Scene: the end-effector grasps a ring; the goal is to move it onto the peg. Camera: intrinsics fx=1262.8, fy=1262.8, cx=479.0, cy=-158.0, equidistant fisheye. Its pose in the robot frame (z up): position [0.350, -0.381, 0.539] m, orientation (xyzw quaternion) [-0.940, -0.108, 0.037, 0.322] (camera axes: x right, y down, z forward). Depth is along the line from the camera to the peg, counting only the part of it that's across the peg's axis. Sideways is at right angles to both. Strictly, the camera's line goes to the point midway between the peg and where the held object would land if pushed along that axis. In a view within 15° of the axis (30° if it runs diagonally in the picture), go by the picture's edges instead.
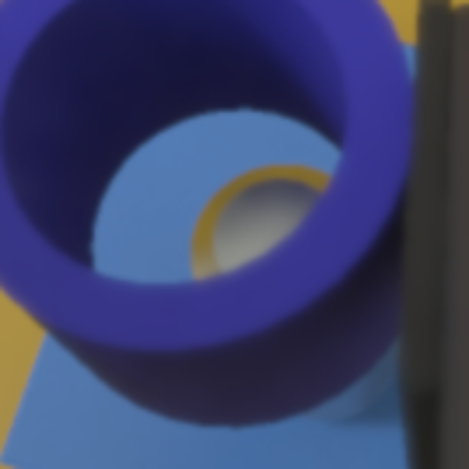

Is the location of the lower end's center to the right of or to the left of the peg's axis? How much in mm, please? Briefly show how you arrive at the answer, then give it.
Lower end at (231, 238), peg at (277, 238)
Gap along the axis ≈ 0.2 mm
Pushed straight on, it lands at (232, 239)
Its miss has a component of 41.9 px left
Scale that way ≈ 14.73 px/mm
Offset = 41.9 / 14.73 = 2.8 mm
=> left, 2.8 mm
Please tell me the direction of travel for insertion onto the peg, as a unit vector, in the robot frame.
[0.00, 0.00, -1.00]
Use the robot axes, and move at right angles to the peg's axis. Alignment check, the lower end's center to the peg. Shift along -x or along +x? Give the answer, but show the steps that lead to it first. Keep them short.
Move right ≈ 2.8 mm, along [0.76, 0.65, 0.00]
Move to the far side ≈ -1.3 mm, along [-0.65, 0.76, 0.00]
x: 2.8 × 0.76 + -1.3 × -0.65 = 3.0 mm
=> +x
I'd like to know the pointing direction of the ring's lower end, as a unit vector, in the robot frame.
[0.00, 0.00, -1.00]
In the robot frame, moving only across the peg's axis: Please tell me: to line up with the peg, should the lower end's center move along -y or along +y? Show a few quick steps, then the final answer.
Move right ≈ 2.8 mm, along [0.76, 0.65, 0.00]
Move to the far side ≈ -1.3 mm, along [-0.65, 0.76, 0.00]
y: 2.8 × 0.65 + -1.3 × 0.76 = 0.8 mm
=> +y
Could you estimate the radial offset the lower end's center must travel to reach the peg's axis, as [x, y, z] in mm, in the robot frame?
[3.0, 0.9, 0.0]
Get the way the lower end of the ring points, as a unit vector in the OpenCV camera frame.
[0.00, 0.61, 0.79]
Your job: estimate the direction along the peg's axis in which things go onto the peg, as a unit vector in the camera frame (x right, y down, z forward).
[0.00, 0.61, 0.79]
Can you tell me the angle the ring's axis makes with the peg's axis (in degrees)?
0 degrees
